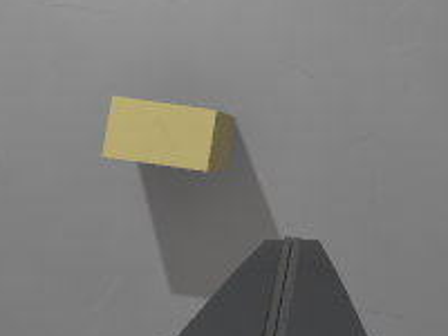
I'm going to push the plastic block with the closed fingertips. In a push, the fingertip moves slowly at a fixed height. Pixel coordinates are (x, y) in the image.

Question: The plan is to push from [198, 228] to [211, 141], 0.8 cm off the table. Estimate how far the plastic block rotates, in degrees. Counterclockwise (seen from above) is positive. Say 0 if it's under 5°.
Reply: 28
